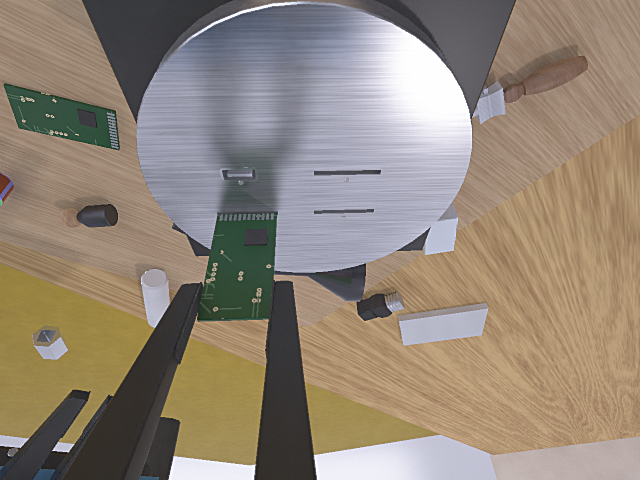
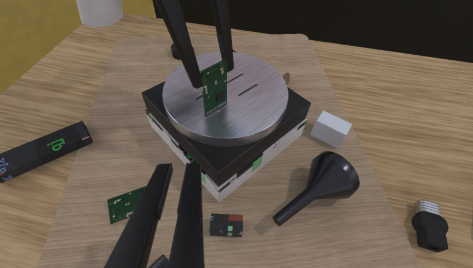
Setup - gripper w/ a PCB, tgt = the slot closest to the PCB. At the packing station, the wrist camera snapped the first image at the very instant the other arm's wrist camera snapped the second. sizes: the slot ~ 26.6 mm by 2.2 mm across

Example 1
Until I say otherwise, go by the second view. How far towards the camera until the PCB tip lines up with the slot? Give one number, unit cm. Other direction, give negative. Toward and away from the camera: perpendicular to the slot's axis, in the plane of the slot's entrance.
0.00
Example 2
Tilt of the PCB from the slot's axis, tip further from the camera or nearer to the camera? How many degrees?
0.0°
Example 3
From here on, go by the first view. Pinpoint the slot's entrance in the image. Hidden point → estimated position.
[247, 213]
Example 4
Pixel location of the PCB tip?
[247, 214]
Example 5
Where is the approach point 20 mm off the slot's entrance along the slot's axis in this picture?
[243, 249]
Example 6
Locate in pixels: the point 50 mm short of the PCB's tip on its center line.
[234, 318]
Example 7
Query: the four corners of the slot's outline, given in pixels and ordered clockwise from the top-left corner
[216, 212], [277, 211], [278, 214], [217, 216]
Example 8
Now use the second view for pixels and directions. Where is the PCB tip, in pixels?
[216, 108]
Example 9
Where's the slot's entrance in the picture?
[216, 109]
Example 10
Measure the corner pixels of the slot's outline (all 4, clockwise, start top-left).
[204, 115], [225, 102], [227, 103], [205, 116]
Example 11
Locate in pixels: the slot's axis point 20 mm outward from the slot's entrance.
[215, 93]
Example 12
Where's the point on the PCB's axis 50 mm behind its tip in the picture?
[214, 65]
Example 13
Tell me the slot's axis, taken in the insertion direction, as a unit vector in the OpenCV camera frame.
[-0.03, 0.61, 0.79]
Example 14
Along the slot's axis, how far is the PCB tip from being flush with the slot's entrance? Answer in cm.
0.06 cm
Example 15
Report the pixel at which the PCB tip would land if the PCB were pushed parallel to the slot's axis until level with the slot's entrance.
[216, 109]
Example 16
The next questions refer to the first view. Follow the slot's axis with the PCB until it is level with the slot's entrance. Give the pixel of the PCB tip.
[247, 213]
